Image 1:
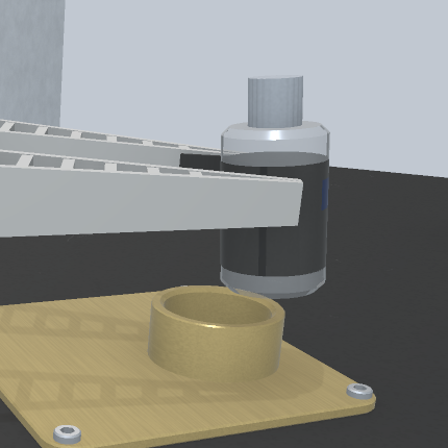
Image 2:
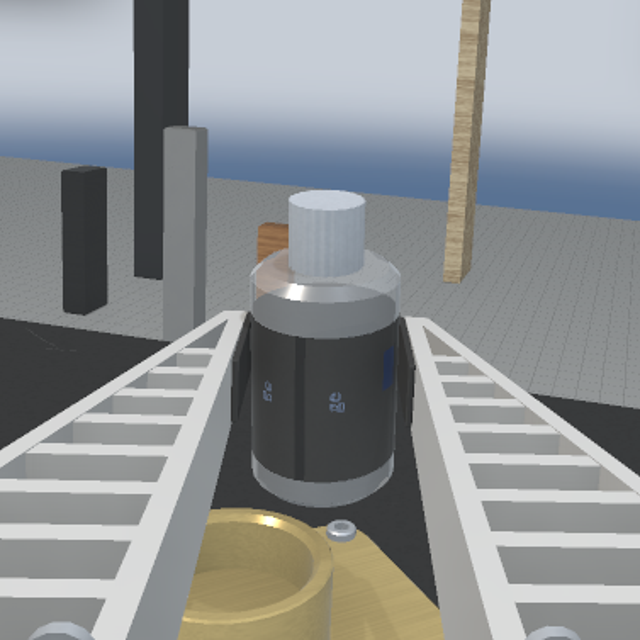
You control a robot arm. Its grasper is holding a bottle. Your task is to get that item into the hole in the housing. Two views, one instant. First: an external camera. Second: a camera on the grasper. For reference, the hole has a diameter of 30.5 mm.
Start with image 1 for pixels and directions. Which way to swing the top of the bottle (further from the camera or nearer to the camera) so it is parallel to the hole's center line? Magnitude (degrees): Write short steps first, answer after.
If it were straight, the bottle would be seen about 74° from end-on
It's seen about 74° from end-on
Its top leans 74 - 74 = 0°
Final answer: 0°

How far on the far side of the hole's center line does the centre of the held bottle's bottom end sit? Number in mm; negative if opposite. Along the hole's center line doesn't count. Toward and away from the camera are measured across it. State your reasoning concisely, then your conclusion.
Image 1: leading end at [272, 286], hole at [217, 304]
Image 2: leading end at [323, 473], hole at [229, 558]
Let g be the gap along the axis, d the offset away from image 1's camera, and s the offset to the right in image 1
s ≈ 14.0 mm
In image 1 it looks 6.3 mm out along the axis: 0.95 g + 0.31 d - 0.01 s = 6.3
In image 2 it looks 17.4 mm across the axis (right is positive): -0.97 d + 0.25 s = 17.4
Solving: g = 11.5 mm, d = -14.3 mm
Final answer: -14.3

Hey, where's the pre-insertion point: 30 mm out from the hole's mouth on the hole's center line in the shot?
[227, 202]

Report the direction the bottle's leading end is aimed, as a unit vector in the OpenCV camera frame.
[0.05, 0.96, 0.26]

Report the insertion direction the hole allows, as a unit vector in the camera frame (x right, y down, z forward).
[-0.03, 0.95, 0.30]

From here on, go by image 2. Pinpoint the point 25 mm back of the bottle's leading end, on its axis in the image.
[325, 354]

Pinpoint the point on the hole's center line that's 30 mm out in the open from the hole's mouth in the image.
[232, 403]

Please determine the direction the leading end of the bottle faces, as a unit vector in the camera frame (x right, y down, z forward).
[-0.04, 0.95, 0.30]

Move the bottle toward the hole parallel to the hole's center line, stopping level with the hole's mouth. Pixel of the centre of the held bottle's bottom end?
[321, 527]

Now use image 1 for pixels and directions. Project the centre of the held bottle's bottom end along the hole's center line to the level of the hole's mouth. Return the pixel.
[267, 326]

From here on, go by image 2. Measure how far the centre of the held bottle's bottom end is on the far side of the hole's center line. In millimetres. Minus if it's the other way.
10.8

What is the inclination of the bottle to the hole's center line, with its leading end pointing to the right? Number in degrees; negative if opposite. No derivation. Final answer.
2

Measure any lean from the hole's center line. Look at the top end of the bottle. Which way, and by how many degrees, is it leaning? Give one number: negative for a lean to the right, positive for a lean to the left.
+2°

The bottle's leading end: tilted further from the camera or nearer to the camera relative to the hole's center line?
further

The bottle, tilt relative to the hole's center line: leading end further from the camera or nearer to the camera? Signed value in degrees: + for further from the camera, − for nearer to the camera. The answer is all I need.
5
